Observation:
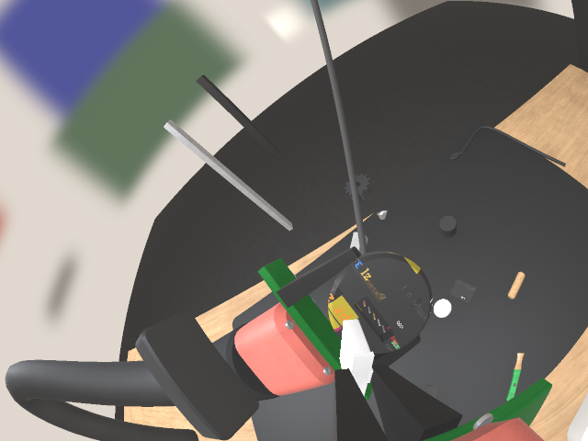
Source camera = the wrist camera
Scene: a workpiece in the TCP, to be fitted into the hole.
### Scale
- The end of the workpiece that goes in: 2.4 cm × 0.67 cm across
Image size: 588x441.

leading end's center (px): (348, 340)
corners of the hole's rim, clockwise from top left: (353, 304), (366, 295), (395, 334), (382, 342)
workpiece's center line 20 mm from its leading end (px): (357, 372)
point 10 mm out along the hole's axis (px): (376, 328)
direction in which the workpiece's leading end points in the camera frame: [0.02, -0.20, 0.98]
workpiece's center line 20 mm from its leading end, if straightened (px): (346, 362)
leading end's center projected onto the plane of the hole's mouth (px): (349, 335)
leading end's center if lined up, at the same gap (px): (375, 324)
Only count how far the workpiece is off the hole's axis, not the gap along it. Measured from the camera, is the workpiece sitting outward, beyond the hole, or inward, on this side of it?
Outward
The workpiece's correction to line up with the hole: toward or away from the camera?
Toward
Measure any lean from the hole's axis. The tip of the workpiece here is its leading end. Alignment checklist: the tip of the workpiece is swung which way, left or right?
left
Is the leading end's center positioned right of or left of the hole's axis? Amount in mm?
left, 12 mm
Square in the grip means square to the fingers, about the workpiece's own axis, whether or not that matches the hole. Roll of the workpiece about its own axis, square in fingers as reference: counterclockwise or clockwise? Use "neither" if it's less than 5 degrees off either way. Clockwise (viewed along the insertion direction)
neither
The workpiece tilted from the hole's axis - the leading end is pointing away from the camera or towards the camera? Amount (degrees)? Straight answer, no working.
towards, 17 degrees
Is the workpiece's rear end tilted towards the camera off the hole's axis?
no
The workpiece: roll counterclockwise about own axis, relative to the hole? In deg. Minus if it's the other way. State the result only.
-38
